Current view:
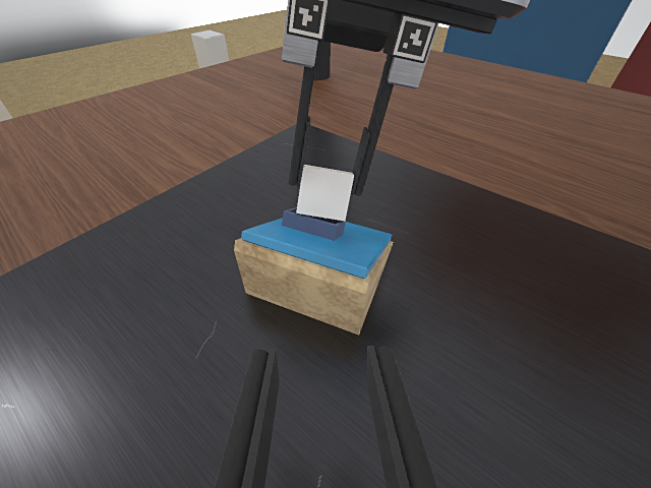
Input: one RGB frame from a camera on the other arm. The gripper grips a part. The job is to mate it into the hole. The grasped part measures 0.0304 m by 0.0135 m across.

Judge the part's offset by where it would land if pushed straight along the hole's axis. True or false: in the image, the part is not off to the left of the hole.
True
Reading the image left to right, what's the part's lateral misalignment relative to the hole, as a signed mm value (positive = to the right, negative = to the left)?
+3.1 mm
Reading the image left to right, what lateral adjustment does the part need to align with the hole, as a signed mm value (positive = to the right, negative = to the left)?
-3.1 mm
